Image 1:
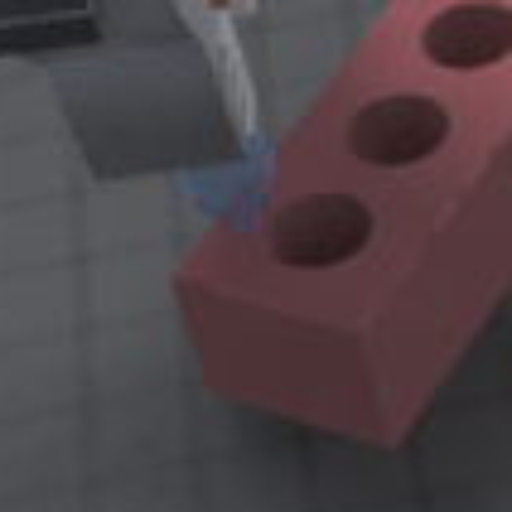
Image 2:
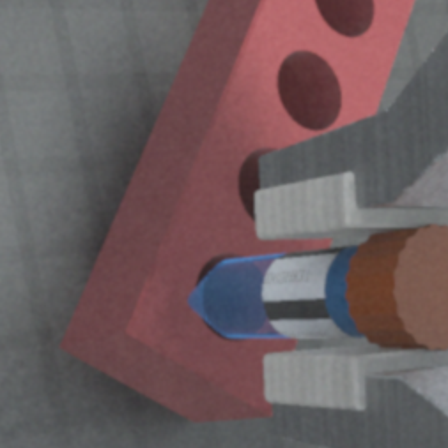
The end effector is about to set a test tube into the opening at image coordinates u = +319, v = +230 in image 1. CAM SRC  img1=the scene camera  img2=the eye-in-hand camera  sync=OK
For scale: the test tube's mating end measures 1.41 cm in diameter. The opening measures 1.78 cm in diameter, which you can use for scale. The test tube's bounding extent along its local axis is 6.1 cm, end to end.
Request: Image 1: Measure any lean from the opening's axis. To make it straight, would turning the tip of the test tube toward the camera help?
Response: Yes
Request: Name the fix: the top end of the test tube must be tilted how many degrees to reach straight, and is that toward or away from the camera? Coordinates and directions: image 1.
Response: 6 degrees away from the camera
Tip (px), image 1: (246, 228)
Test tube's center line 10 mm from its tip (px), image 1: (232, 189)
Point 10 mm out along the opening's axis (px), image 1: (306, 186)
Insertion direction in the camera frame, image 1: [0.07, 0.68, 0.73]
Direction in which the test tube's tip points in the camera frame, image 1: [0.06, 0.59, 0.80]
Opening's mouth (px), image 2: (233, 297)
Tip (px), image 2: (195, 300)
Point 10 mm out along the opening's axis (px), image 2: (263, 289)
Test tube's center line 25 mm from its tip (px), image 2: (278, 296)
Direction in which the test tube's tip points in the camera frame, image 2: [-0.53, 0.01, 0.85]
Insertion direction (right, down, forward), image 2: [-0.52, 0.12, 0.85]
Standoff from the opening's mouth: 0.003 m
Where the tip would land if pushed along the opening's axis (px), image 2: (186, 303)
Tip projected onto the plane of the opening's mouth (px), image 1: (251, 242)
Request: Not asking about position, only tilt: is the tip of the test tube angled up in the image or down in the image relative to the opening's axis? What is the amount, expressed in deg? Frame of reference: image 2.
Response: 6° up
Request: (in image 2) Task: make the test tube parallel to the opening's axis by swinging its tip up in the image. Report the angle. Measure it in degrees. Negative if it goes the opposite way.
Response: -6
